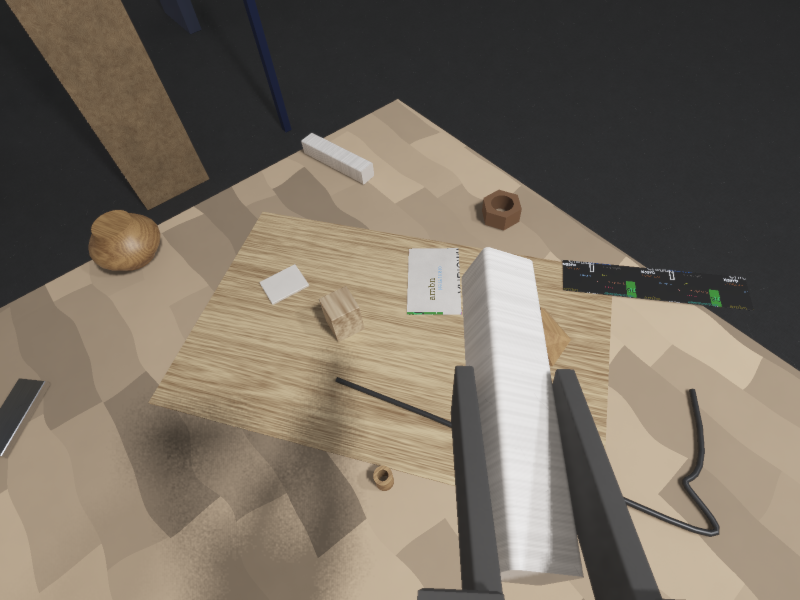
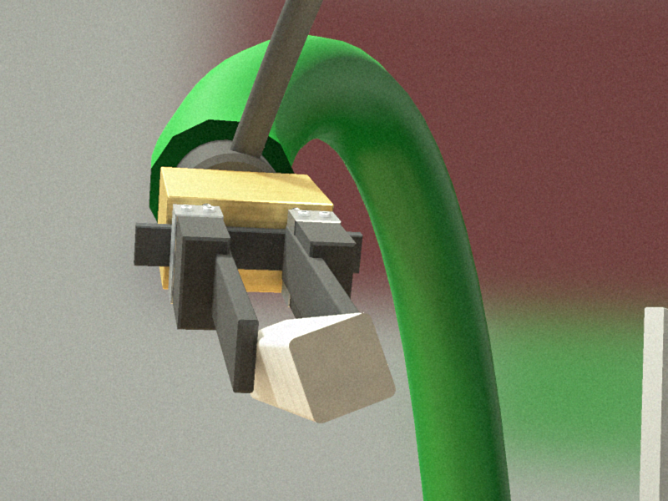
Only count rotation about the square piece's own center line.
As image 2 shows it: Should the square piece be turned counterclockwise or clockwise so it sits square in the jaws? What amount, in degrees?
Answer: Clockwise, 21 degrees
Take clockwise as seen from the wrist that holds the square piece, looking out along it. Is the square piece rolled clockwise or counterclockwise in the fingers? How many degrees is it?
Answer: Clockwise, 21 degrees
